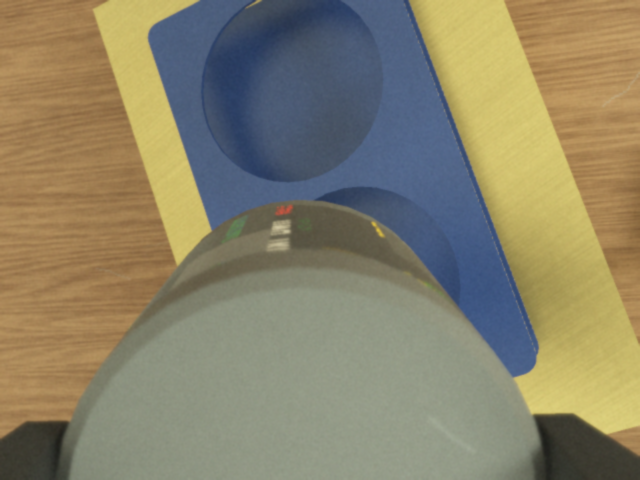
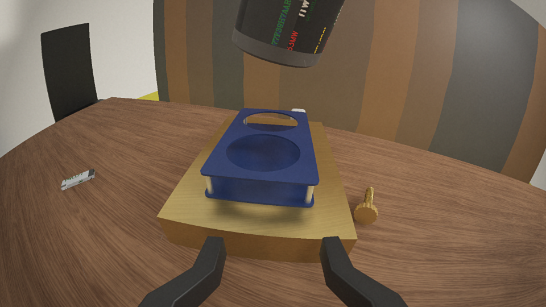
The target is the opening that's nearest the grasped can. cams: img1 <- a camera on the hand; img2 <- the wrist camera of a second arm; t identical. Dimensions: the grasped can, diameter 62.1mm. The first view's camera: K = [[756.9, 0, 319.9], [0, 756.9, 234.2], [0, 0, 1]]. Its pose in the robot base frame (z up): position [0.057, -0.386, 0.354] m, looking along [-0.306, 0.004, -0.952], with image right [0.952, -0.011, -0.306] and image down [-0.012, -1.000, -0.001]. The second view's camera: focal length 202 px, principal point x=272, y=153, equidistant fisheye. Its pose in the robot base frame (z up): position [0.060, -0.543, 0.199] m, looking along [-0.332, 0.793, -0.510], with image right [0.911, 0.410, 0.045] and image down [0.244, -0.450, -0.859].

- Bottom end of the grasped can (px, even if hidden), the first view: x=301, y=339
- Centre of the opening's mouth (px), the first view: x=359, y=286
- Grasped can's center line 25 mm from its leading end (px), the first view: x=302, y=378
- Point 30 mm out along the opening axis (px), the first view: x=333, y=292
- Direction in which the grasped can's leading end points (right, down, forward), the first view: [-0.03, -0.16, 0.99]
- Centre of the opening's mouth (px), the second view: x=263, y=149
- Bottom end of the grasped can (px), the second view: x=275, y=48
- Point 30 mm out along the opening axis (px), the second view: x=264, y=118
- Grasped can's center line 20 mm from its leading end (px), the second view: x=283, y=22
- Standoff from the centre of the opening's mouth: 87.0 mm
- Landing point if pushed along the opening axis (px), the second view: x=270, y=155
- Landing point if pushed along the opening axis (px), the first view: x=388, y=304
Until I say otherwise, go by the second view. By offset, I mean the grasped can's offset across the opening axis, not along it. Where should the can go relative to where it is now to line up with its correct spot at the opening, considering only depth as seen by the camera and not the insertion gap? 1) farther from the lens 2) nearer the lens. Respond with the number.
1
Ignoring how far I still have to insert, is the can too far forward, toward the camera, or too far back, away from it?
It's too far forward.
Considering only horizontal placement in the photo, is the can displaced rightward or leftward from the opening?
It's displaced rightward.
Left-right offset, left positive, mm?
-6.4 mm
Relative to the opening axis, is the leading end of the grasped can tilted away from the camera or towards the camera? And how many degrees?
17° away
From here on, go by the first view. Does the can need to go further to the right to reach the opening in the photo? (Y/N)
N
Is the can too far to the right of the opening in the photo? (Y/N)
Y
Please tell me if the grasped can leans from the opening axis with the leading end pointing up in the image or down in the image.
Up
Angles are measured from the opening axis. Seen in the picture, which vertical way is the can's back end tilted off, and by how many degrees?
Down, 9°
